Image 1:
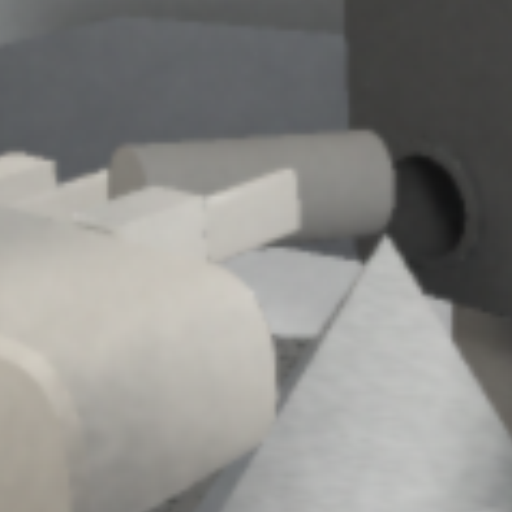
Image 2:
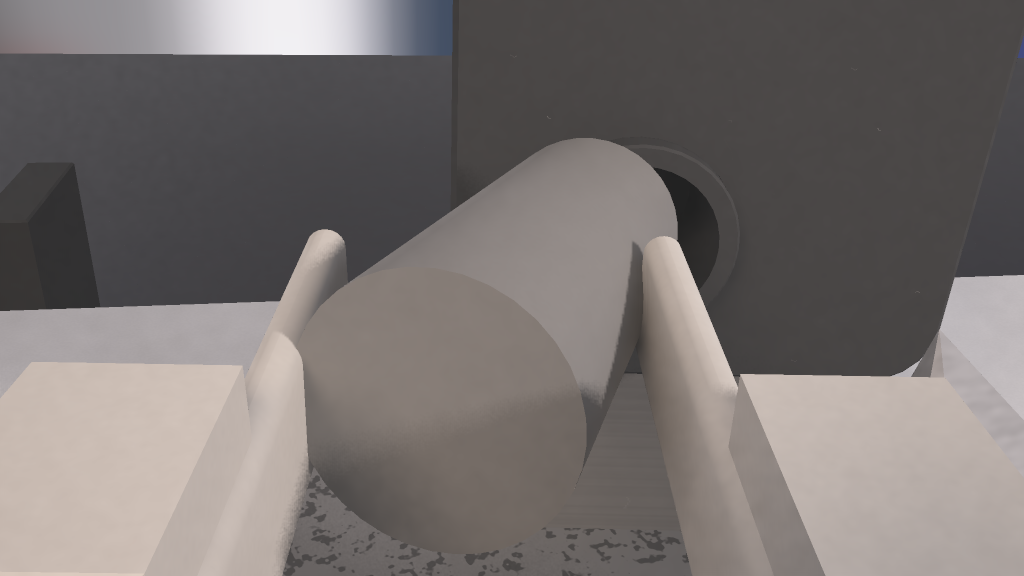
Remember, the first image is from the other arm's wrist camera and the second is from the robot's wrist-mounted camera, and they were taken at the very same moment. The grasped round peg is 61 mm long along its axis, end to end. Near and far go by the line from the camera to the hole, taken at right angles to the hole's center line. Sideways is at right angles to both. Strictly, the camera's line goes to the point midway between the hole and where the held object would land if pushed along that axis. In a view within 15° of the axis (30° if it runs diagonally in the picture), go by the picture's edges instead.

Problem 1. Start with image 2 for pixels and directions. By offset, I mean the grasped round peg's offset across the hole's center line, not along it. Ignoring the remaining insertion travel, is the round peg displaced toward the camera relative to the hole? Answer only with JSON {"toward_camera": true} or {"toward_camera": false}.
{"toward_camera": true}
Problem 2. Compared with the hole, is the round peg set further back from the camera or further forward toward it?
Further forward
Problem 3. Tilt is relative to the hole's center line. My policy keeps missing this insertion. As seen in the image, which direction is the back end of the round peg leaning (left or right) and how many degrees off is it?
Left, 14 degrees
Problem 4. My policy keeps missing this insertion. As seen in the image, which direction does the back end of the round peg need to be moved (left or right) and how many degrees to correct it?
Right, 14 degrees
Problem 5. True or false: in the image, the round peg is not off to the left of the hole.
False
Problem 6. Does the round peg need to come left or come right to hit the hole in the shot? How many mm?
Right, 6 mm
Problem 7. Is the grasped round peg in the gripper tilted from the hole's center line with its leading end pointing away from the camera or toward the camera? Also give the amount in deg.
Away, 12 degrees
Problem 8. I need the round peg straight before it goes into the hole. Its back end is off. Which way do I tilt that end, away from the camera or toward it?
Away from the camera.
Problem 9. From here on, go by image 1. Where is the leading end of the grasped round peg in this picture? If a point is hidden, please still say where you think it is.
(366, 182)
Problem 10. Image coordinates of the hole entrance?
(423, 206)
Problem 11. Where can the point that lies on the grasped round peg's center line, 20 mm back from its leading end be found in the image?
(294, 189)
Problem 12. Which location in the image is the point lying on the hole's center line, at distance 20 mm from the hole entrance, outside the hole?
(371, 229)
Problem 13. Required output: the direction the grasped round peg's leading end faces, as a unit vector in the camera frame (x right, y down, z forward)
[0.80, 0.00, 0.60]
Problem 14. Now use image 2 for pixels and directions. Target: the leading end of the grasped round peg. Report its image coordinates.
(586, 228)
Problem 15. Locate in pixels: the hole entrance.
(634, 246)
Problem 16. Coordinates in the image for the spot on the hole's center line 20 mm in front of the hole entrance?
(652, 307)
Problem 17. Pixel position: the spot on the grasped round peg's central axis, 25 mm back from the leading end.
(542, 282)
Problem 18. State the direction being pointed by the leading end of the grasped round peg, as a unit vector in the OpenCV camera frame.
[0.28, -0.31, 0.91]
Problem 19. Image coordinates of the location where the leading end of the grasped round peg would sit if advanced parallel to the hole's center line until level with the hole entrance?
(580, 199)
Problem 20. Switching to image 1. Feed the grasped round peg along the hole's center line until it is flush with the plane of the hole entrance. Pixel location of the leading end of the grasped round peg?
(395, 171)
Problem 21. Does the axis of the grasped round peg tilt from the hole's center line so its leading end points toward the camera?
Yes
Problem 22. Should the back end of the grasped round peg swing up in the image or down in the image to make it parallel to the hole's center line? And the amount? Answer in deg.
Down, 14 degrees
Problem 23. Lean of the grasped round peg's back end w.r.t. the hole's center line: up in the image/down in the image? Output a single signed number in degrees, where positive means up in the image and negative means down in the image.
14
